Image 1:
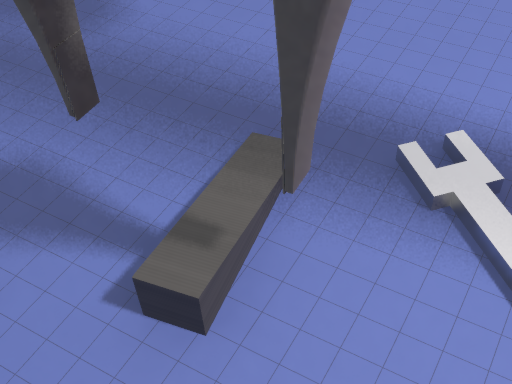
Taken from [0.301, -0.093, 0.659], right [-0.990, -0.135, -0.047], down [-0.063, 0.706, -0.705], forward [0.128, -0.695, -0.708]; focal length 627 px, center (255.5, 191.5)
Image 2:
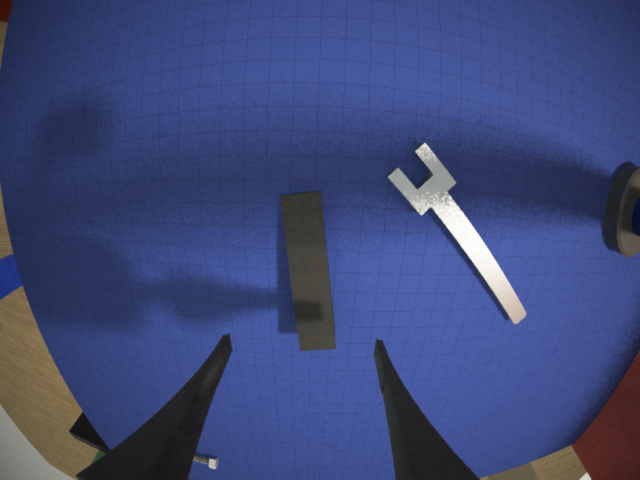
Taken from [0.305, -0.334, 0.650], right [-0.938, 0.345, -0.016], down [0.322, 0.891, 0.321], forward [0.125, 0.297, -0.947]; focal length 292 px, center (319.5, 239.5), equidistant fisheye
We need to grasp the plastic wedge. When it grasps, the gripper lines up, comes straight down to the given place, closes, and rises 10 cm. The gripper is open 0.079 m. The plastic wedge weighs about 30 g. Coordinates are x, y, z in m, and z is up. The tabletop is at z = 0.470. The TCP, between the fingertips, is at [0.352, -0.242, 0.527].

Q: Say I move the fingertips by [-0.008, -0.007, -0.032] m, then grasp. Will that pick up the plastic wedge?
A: No.

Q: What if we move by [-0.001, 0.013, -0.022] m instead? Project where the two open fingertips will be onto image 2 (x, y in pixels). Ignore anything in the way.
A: [251, 335] and [376, 338]
